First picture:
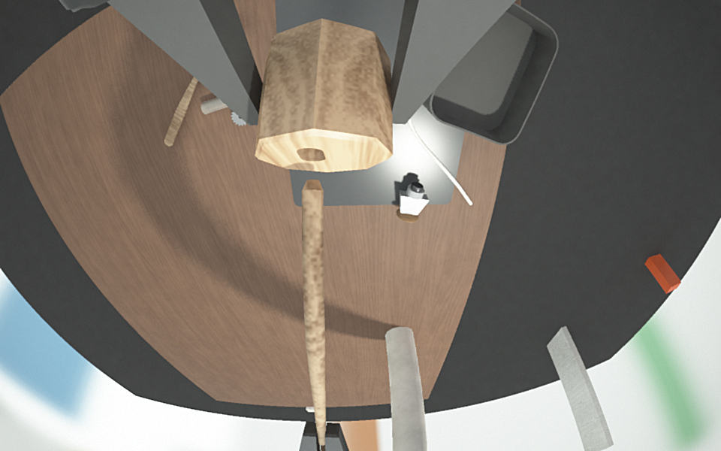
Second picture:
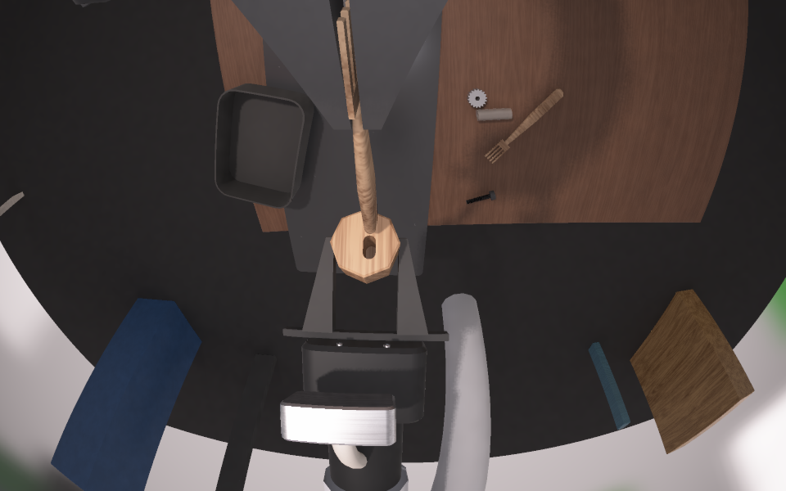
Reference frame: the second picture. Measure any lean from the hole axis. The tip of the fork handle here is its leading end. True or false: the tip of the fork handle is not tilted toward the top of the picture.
True
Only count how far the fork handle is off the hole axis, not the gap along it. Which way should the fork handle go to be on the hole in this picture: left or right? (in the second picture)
left
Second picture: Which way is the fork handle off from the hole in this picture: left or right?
right
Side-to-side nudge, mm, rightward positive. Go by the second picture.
-1 mm
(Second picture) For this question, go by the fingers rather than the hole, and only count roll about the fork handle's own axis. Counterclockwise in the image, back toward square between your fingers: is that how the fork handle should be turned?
Yes
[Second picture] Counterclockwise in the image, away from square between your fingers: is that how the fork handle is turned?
No
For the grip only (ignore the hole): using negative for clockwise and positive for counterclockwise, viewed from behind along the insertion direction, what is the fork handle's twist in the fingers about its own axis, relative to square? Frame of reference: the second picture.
-6°
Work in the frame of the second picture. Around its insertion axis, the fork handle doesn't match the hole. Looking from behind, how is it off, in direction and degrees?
Clockwise by 6°
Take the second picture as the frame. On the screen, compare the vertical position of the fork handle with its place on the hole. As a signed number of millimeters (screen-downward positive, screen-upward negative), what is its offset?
-14 mm
